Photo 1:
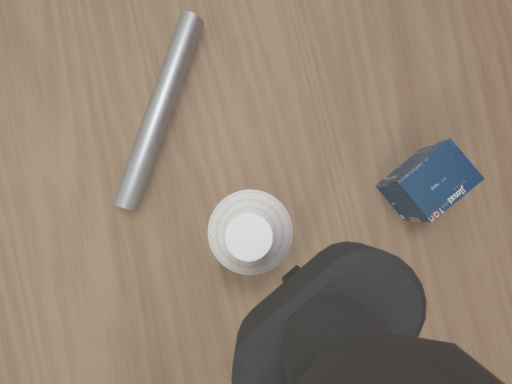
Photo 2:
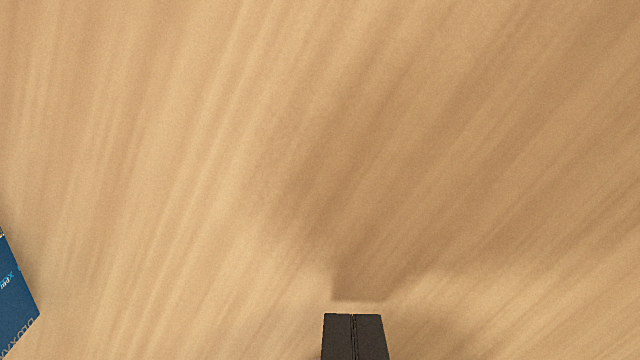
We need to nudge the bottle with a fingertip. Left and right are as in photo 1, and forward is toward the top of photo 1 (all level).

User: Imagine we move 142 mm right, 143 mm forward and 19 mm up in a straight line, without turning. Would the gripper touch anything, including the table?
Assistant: Yes.
